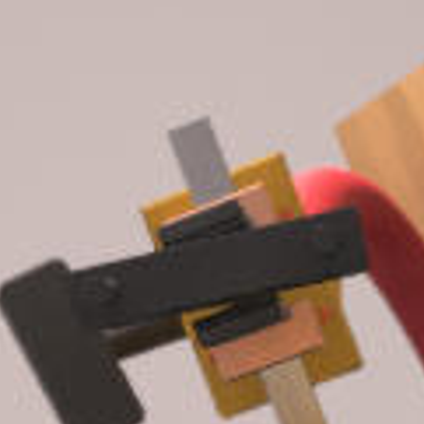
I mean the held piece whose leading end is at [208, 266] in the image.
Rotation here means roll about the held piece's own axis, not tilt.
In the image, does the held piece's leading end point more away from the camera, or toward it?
Toward

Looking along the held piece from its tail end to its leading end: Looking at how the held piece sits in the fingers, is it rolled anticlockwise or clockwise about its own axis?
Anticlockwise
